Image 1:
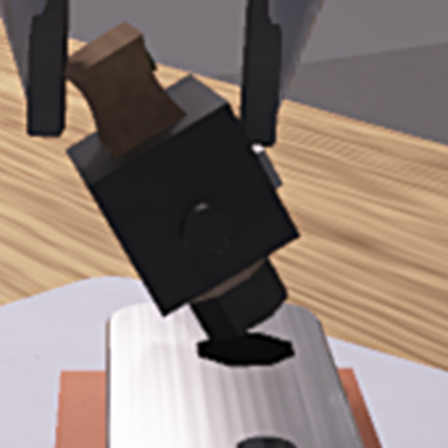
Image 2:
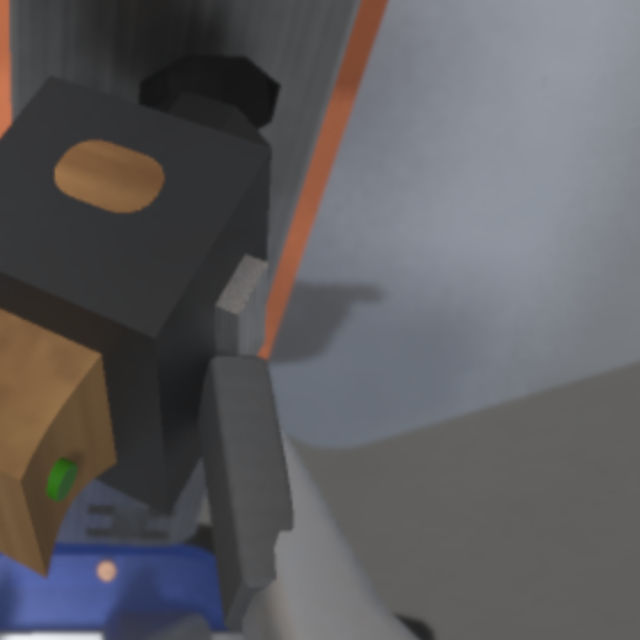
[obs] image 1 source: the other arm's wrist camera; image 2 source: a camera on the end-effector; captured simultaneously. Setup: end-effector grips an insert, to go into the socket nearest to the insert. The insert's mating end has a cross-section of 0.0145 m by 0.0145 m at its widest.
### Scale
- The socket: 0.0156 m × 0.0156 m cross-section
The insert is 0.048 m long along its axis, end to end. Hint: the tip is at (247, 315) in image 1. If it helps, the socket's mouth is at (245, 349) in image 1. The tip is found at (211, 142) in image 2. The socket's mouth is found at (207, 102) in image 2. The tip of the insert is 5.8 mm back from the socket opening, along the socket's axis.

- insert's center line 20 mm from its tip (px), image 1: (187, 208)
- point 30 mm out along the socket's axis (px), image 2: (224, 334)
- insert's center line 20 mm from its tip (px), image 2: (125, 273)
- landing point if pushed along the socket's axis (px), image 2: (208, 103)
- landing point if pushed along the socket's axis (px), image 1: (246, 349)
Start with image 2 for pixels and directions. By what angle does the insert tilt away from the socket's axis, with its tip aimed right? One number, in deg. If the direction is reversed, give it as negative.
29
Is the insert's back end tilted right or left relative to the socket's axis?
left
